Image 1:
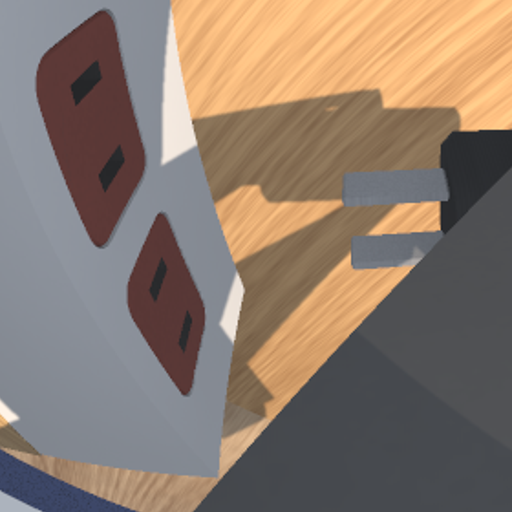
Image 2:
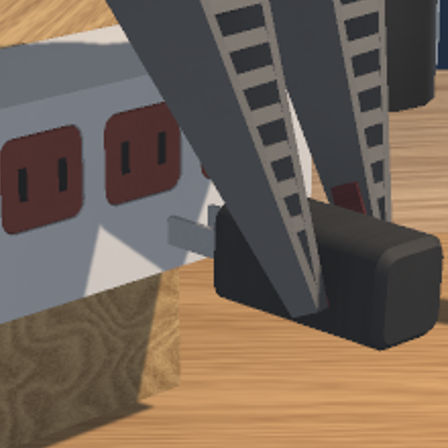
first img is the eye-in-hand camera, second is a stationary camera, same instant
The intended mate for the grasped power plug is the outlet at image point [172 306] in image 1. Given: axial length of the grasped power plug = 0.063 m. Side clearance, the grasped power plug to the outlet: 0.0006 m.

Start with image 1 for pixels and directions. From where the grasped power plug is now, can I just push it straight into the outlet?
No. Tilt the grasped power plug's rear end 3° towards the camera, pivoting on its tip. Shift the grasped power plug 12.7 mm down in the image and 3.5 mm away from the camera. Then slide it straight in.
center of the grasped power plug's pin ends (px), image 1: [346, 222]
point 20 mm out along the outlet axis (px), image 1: [277, 306]
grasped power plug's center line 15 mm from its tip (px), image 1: [440, 216]
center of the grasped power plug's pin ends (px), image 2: [189, 223]
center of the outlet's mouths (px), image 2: [43, 179]
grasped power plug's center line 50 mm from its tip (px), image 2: [363, 279]
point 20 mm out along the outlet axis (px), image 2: [108, 194]
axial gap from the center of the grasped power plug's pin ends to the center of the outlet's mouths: 33.4 mm
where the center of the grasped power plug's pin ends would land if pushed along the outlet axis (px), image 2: [79, 197]
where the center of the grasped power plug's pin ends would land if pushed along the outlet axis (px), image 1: [158, 227]
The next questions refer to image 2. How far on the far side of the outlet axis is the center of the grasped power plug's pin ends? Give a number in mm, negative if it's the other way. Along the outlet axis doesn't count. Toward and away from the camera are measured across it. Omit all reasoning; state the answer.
13.0
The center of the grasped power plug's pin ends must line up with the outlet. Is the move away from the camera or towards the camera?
towards
